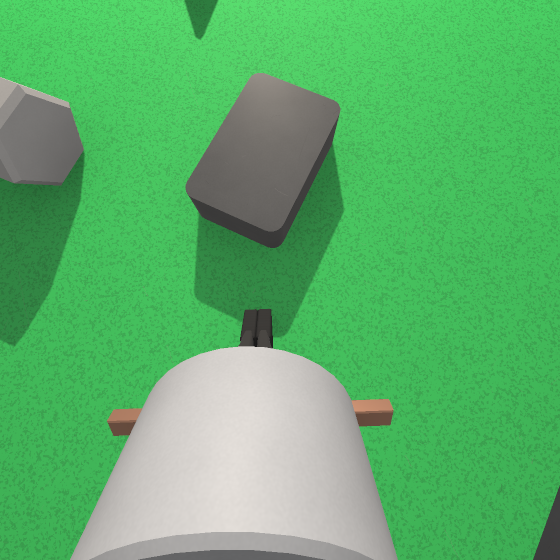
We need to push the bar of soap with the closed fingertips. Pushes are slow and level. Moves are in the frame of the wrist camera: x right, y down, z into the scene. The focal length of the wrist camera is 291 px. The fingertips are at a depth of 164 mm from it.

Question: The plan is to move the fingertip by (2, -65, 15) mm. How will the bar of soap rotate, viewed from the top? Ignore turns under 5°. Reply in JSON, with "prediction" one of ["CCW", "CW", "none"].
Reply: {"prediction": "none"}
